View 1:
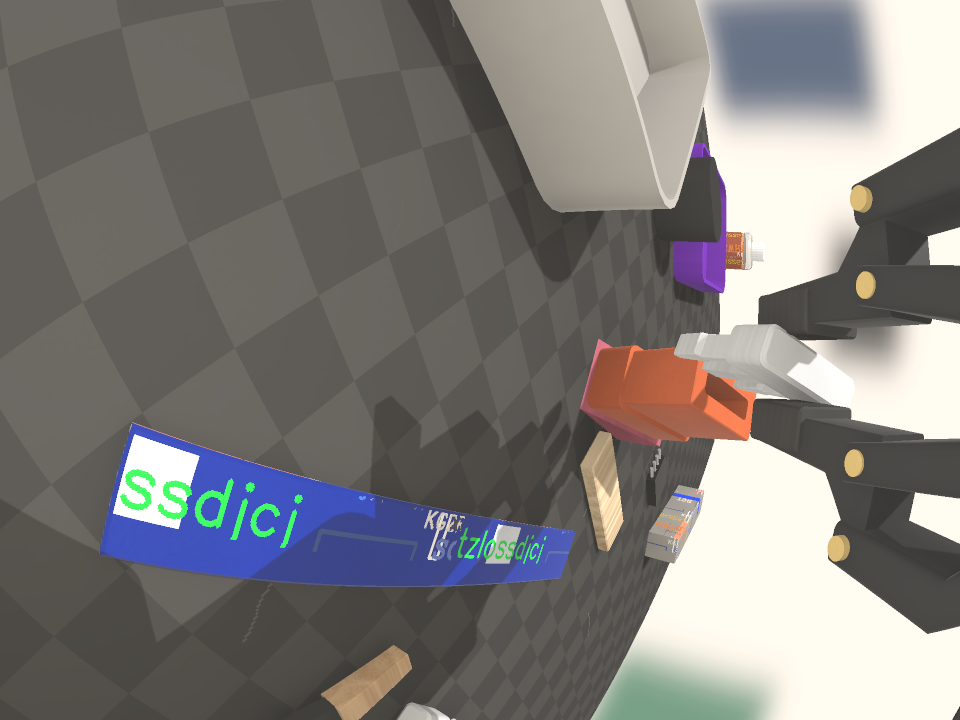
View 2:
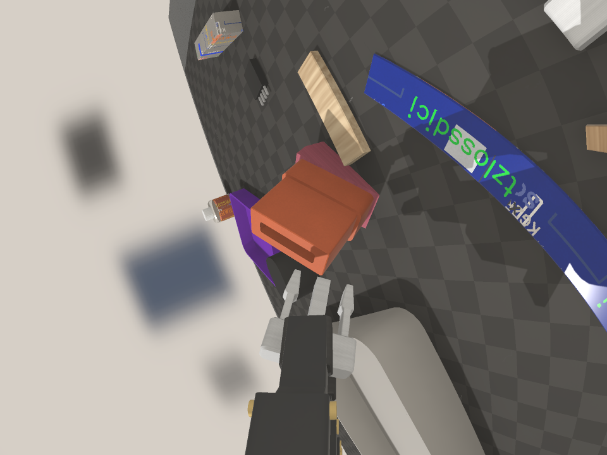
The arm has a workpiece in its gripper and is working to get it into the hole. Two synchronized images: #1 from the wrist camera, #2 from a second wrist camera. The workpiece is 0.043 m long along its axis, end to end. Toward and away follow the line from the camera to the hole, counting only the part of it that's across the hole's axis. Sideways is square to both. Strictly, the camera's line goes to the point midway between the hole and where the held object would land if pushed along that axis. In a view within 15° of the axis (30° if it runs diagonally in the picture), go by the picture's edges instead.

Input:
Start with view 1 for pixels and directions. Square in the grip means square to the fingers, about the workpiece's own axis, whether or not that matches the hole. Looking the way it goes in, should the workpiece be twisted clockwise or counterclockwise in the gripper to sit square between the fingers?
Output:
It should be twisted counterclockwise in the gripper.
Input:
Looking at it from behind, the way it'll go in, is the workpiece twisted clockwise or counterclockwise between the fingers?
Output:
clockwise
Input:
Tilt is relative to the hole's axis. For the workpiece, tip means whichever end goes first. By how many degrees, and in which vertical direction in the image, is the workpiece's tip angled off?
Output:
6° up
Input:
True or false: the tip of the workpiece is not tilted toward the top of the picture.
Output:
False
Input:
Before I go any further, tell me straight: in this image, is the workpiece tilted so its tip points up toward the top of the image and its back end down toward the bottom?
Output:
Yes
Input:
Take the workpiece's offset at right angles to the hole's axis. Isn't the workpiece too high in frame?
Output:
Yes
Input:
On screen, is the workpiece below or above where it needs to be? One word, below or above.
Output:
above
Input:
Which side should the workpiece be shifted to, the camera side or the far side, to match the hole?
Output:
The far side, 22.9 mm.
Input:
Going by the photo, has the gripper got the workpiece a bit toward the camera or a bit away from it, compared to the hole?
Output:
A bit toward the camera, 22.9 mm.
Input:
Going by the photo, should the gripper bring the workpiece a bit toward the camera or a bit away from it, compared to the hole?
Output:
A bit away from the camera, 22.9 mm.
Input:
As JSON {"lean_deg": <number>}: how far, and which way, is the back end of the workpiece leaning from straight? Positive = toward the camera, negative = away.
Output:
{"lean_deg": 24}
